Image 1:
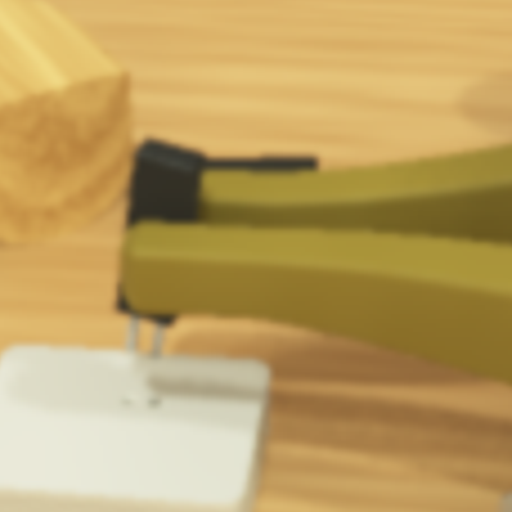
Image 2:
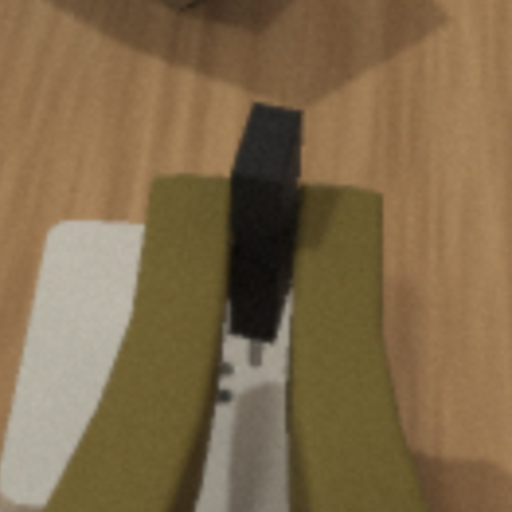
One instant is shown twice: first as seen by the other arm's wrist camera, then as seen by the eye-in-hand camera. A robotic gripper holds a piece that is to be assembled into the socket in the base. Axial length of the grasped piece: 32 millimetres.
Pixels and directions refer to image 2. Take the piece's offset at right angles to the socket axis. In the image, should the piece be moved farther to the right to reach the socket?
No

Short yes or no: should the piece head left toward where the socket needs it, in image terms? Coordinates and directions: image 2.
Yes

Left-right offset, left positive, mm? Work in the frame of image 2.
-3 mm

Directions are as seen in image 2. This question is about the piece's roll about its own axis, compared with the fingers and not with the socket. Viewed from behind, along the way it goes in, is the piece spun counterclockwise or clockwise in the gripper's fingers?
clockwise

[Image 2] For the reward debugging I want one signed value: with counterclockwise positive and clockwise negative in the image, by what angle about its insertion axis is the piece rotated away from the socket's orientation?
-10°

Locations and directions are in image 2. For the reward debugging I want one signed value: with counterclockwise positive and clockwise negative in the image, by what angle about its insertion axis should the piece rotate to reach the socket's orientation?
10°

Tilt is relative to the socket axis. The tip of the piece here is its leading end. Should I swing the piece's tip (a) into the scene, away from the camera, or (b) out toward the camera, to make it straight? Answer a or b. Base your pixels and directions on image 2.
b

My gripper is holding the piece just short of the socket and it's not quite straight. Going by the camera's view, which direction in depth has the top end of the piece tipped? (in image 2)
Toward the camera
